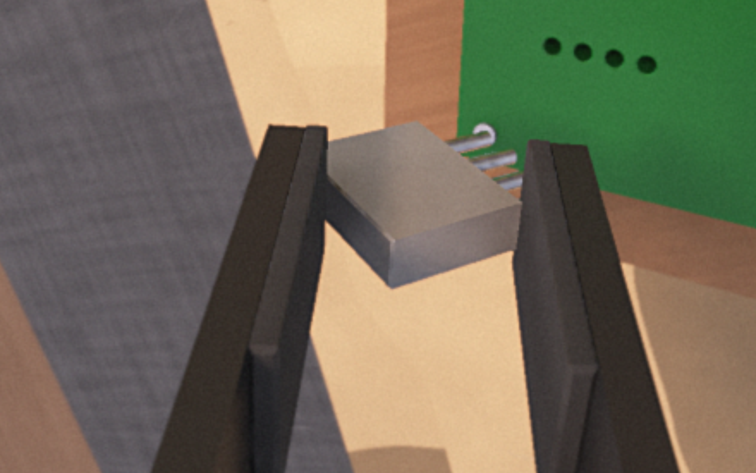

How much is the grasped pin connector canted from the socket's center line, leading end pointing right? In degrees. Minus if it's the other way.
32
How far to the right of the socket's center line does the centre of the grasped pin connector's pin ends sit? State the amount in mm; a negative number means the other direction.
2.3
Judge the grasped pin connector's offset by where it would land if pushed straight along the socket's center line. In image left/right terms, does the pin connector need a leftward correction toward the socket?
Yes
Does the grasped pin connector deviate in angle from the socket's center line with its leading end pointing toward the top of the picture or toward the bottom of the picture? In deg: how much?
Down, 2°
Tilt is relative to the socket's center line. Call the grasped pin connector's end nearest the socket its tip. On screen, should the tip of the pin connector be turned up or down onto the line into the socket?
up
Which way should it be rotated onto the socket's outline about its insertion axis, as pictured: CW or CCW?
CCW
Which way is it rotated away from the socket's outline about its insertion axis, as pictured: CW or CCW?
CW
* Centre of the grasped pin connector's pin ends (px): (524, 165)
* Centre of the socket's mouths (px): (598, 56)
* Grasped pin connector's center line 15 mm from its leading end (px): (420, 193)
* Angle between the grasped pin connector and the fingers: 57°
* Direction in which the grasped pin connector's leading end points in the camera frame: [0.84, -0.19, 0.50]
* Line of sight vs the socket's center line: 25°
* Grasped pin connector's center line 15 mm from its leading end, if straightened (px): (477, 222)
